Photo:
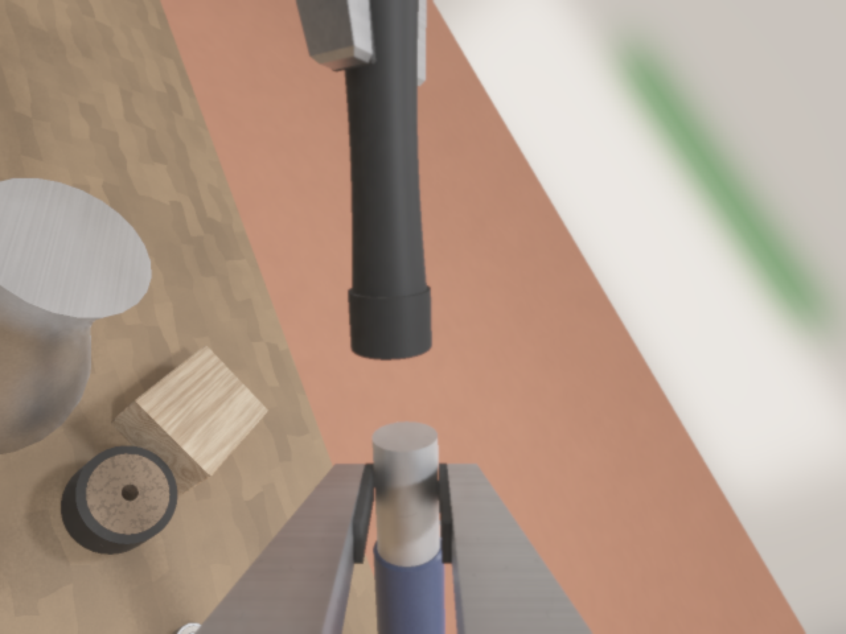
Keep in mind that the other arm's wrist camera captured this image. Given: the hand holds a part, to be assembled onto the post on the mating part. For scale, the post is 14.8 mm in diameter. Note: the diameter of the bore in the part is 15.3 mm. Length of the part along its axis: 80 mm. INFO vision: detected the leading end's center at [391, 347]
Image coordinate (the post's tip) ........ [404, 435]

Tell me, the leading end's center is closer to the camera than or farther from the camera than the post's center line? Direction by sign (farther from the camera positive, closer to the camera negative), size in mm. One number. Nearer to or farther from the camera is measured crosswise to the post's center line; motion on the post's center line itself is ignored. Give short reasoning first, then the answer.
Leading end at [391, 347], post at [404, 435]
Gap along the axis ≈ 17.9 mm
Pushed straight on, it lands at [394, 417]
Its miss has a component of 18.5 px farther from the camera
Scale that way ≈ 1.86 px/mm
Offset = 18.5 / 1.86 = 9.9 mm
Answer: 9.9
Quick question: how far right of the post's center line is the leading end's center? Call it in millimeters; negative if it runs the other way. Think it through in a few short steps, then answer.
Leading end at [391, 347], post at [404, 435]
Gap along the axis ≈ 17.9 mm
Pushed straight on, it lands at [394, 417]
Its miss has a component of 9.9 px left
Scale that way ≈ 4.27 px/mm
Offset = 9.9 / 4.27 = 2.3 mm
Answer: -2.3
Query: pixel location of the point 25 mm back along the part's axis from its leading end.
[387, 241]
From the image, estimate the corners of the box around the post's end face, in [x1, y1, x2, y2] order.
[372, 421, 437, 451]
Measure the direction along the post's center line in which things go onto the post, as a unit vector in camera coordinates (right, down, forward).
[0.02, 0.97, 0.25]
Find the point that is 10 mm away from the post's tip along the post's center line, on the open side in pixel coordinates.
[403, 394]
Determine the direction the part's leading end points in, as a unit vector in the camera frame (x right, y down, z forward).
[0.02, 0.97, 0.25]
